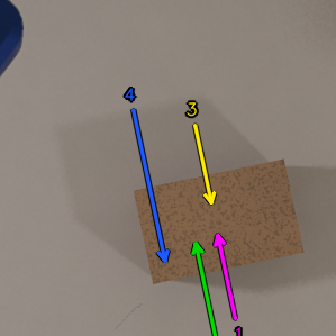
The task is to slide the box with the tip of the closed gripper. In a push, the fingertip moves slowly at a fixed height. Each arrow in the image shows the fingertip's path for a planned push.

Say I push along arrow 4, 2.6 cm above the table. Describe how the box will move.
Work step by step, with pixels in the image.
The push goes from [133, 110] to [164, 260].
In the image, it goes mostly down.
The center of mass is at [215, 221].
The push's line passes left of the center of mass.
Pushing down, left of the center of mass, turns it counterclockwise.
Answer: It slides, and turns counterclockwise by about 50° (seen from above).
